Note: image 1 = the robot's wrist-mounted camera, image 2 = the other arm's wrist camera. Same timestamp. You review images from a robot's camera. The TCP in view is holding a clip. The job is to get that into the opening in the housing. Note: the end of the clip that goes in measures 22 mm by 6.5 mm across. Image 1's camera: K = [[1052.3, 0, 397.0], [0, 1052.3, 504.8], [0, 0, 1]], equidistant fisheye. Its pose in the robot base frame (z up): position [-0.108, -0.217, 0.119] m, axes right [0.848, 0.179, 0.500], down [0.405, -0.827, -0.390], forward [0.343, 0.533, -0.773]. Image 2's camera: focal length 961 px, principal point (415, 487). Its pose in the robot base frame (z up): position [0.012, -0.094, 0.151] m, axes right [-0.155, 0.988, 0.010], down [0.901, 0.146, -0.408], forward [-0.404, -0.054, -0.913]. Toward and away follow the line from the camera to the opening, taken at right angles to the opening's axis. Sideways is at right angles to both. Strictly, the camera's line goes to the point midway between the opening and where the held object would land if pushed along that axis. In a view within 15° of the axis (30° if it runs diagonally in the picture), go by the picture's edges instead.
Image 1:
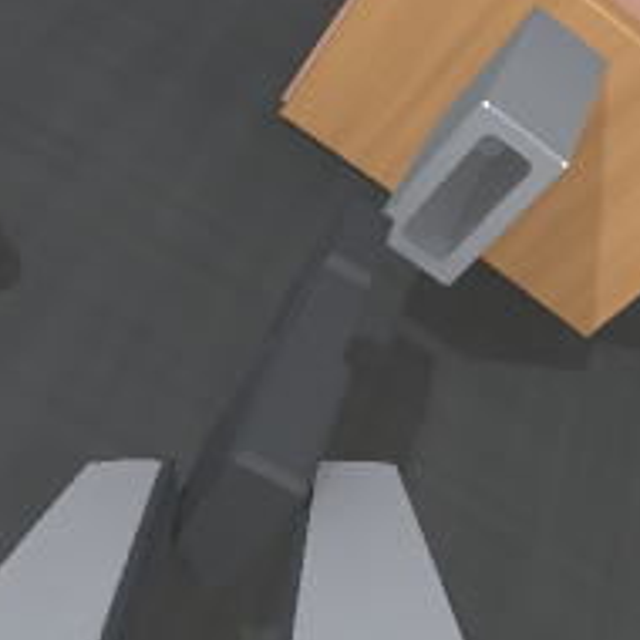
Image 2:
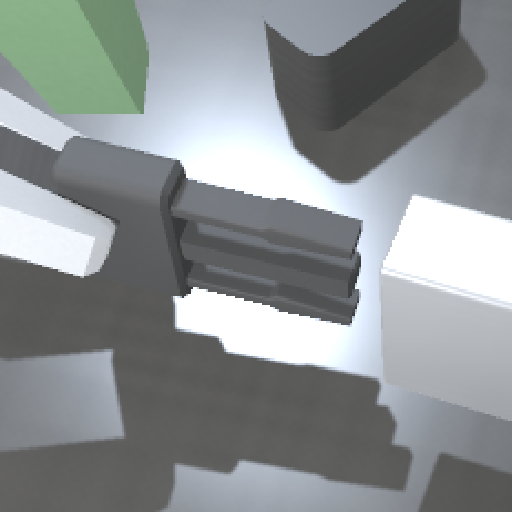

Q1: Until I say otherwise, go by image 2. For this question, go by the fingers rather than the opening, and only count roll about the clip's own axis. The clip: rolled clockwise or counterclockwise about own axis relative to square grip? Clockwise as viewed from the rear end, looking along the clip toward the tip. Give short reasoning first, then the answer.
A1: Across its tip, its midline runs from (351, 291) to (361, 260)
Square in the fingers, that would run from (351, 283) to (360, 268)
So it's rolled about 30° clockwise
Answer: clockwise
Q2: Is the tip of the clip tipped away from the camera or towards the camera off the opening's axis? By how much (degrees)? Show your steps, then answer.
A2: Tip at (356, 276)
30 mm back along its center line: (180, 232)
If it were straight, that would be at (187, 227)
The difference has a component of 7.1 px towards the camera
At about 2.55 px/mm, that's 7.1 / 2.55 = 2.8 mm
Its rear end leans asin(2.8 / 30) = 5° that way, so its tip points away from the camera
Answer: 5 deg away
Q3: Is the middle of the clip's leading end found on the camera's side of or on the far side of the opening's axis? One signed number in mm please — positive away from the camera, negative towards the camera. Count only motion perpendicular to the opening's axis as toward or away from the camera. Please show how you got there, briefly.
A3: Image 2: tip at (356, 276), opening at (396, 294)
Image 1: tip at (339, 254), opening at (463, 200)
Let g be the gap along the axis, d the offset away from image 2's camera, and s the offset downward in image 2
s ≈ -1.0 mm
In image 2 it looks 7.2 mm out along the axis: 0.98 g - 0.2 d = 7.2
In image 1 it looks -11.5 mm across the axis (right is positive): -0.72 d + 0.69 s = -11.5
Solving: g = 10.4 mm, d = 15.0 mm
Answer: +15.0
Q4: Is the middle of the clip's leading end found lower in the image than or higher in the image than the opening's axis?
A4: higher
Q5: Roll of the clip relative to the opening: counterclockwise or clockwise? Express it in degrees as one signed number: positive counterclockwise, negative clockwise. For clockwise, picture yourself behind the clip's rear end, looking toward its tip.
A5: +2
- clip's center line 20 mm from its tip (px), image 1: (297, 354)
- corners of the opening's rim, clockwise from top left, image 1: (488, 129), (536, 166), (440, 264), (396, 232)
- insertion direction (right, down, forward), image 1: [0.32, -0.75, 0.58]
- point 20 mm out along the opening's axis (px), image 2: (270, 258)
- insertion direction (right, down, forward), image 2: [0.95, 0.30, -0.12]
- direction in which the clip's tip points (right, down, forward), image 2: [0.97, 0.24, -0.04]
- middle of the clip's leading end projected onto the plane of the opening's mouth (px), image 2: (416, 293)
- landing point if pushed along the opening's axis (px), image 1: (366, 211)
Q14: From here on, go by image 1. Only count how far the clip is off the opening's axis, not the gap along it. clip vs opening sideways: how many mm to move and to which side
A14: 10.9 mm, right
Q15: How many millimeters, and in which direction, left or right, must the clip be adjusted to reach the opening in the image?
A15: 10.9 mm, right
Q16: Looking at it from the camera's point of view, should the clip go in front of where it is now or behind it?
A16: front
